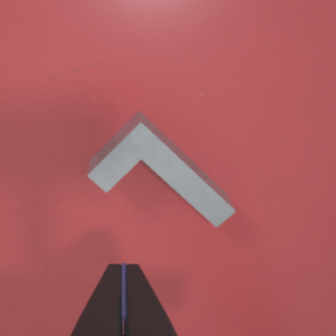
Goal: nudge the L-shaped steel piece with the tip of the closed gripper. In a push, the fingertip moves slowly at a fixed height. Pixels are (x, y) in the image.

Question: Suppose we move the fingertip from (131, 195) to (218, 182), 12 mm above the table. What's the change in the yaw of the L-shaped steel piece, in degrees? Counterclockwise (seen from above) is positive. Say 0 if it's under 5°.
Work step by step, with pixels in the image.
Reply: In the image, it goes mostly right.
The center of mass is at (160, 166).
The push's line passes below the center of mass.
Pushing right, below the center of mass, turns it counterclockwise.
Answer: 28
